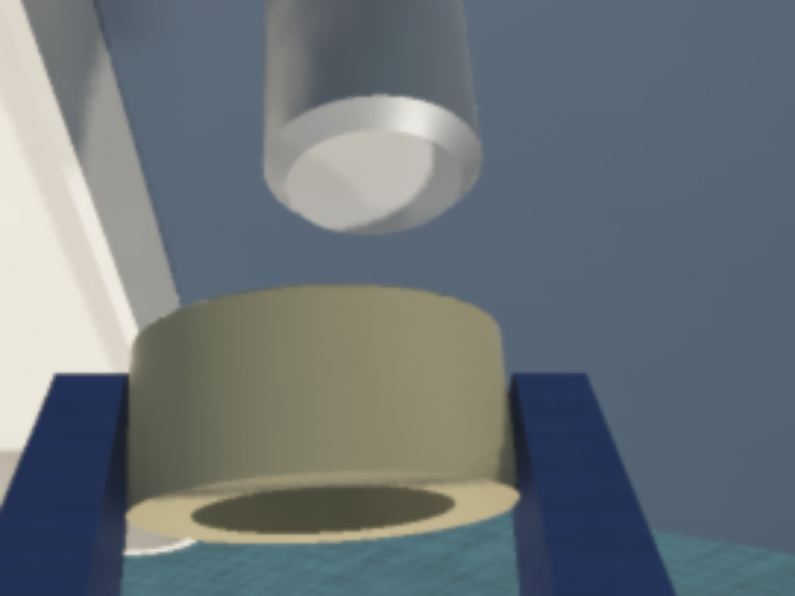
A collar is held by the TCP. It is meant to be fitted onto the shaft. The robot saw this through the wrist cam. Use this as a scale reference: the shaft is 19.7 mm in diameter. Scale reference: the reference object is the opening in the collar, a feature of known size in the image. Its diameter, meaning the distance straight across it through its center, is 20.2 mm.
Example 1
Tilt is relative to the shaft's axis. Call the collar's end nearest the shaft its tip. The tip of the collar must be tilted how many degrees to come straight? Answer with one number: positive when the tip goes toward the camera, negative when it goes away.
-11.3°

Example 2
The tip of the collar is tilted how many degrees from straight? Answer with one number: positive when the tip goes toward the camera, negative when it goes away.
+11.3°

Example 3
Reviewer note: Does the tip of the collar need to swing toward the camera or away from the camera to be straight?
The tip needs to swing 11.3° away from the camera.

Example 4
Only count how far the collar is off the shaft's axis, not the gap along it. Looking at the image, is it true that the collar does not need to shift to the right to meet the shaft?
No

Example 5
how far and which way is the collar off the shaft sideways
5 mm left

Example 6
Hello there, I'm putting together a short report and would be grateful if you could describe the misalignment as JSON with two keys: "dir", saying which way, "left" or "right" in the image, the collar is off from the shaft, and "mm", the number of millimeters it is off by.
{"dir": "left", "mm": 5}
